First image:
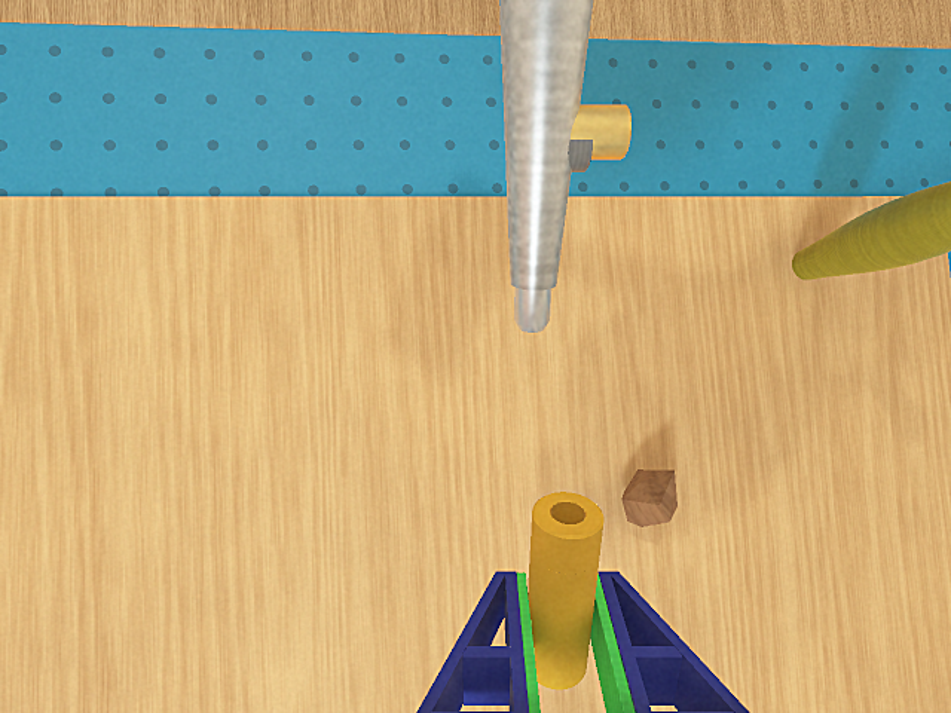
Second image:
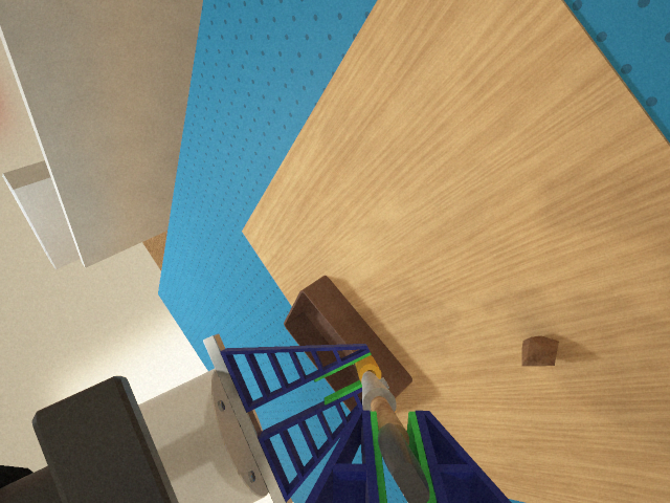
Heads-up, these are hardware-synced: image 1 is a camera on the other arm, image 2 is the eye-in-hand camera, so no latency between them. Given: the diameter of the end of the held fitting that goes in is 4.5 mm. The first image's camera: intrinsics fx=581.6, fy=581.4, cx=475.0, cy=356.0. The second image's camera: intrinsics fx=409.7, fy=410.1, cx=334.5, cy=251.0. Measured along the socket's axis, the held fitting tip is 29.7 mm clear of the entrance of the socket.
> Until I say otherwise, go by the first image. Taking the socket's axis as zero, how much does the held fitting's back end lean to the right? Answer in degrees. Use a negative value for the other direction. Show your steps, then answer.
Tip at [531, 327]
30 mm back along its center line: [543, 61]
If it were straight, that would be at [543, 61]
The difference has a component of 0.0 px to the right
At about 9.57 px/mm, that's 0.0 / 9.57 = 0.0 mm
Its back end leans asin(0.0 / 30) = 0° that way
Answer: 0
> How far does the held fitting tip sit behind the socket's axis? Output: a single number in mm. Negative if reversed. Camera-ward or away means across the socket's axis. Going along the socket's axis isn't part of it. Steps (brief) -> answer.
The first image: tip at [531, 327], socket at [567, 512]
The second image: tip at [368, 376], socket at [370, 375]
Let g be the gap along the axis, d the offset away from the first image's camera, and s the offset to the right in the first image
s ≈ -6.5 mm
In the first image it looks 21.9 mm out along the axis: 0.78 g + 0.62 d + 0.03 s = 21.9
In the second image it looks -1.0 mm across the axis (right is positive): 0.99 d - 0.12 s = -1.0
Solving: g = 29.8 mm, d = -1.8 mm
Answer: -1.8
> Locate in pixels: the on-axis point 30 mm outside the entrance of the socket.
[583, 323]
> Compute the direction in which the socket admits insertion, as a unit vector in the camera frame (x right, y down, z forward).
[0.00, 0.91, 0.41]
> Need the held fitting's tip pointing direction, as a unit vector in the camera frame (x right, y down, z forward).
[0.00, 0.91, 0.41]
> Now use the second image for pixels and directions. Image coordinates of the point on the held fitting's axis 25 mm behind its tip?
[374, 392]
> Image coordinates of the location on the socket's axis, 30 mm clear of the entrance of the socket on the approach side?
[377, 391]
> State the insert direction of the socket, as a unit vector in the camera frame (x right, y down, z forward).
[0.00, 0.09, 1.00]
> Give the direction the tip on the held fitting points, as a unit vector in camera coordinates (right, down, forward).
[0.00, 0.09, 1.00]
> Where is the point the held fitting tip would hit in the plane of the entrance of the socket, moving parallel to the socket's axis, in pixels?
[362, 362]
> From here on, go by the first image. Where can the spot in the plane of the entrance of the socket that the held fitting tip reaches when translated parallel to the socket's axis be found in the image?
[522, 515]
